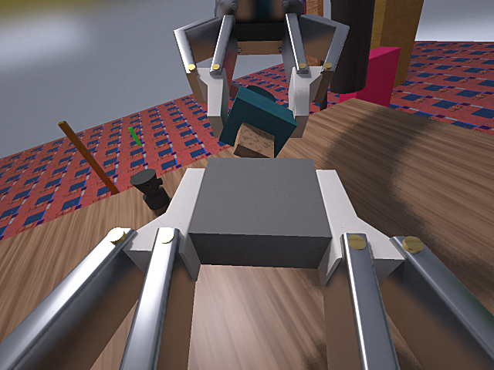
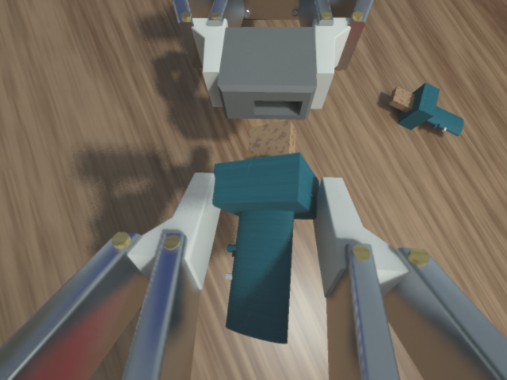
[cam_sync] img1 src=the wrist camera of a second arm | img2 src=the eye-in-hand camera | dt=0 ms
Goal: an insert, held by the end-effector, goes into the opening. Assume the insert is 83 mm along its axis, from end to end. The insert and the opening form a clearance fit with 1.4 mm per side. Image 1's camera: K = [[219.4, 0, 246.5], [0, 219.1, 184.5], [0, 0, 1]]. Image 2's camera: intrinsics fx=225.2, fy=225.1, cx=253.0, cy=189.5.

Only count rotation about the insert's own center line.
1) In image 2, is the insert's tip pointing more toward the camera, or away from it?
Away
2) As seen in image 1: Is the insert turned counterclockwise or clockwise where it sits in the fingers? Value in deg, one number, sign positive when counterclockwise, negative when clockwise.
-26
